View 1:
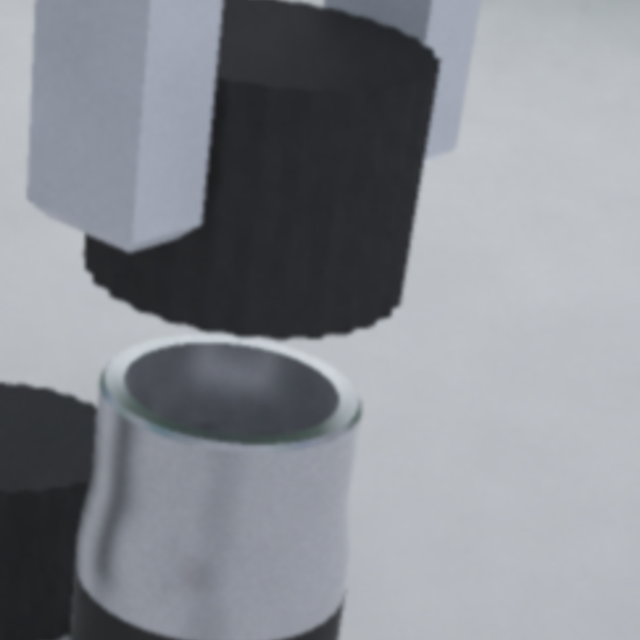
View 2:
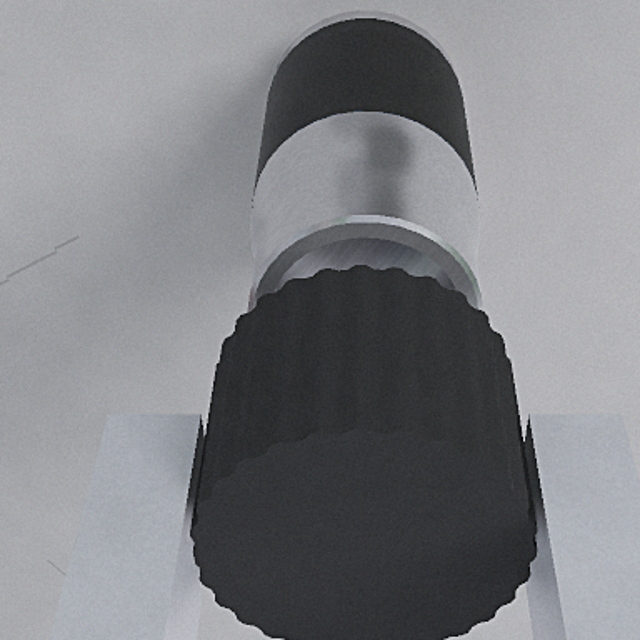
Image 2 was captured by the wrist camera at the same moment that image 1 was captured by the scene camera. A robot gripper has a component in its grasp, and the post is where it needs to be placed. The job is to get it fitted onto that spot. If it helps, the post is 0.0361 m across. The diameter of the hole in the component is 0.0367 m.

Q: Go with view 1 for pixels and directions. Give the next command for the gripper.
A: It's lined up and straight, so push it straight on.
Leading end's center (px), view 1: (243, 274)
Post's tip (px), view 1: (232, 386)
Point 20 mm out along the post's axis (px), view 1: (248, 246)
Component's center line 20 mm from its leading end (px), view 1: (261, 123)
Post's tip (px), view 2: (365, 322)
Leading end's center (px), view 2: (364, 391)
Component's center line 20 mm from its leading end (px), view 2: (364, 492)
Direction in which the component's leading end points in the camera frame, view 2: [0.00, -0.73, 0.69]
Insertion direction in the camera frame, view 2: [0.00, -0.72, 0.69]
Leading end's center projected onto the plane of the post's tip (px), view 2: (364, 321)
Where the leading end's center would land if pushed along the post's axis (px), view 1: (231, 386)
